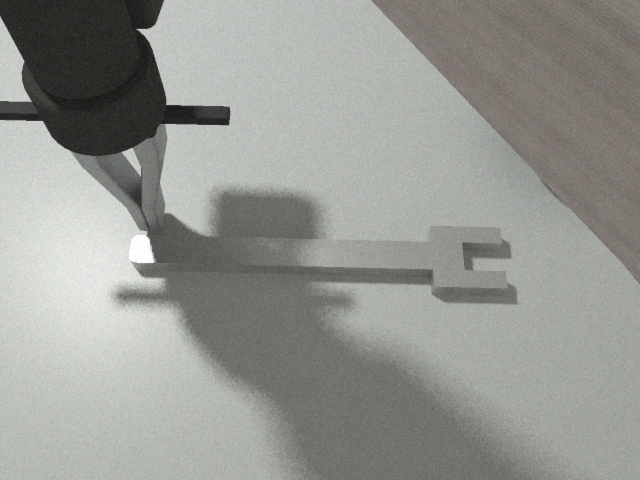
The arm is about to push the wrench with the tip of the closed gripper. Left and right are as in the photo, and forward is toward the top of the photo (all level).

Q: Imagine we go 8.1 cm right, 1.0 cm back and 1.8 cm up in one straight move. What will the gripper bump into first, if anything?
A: Nothing
